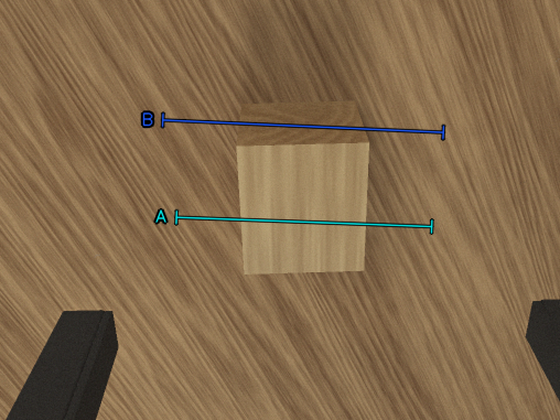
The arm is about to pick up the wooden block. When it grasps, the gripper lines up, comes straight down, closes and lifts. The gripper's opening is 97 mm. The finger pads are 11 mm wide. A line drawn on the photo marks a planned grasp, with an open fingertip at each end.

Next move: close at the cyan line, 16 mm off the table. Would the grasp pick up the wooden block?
Yes.
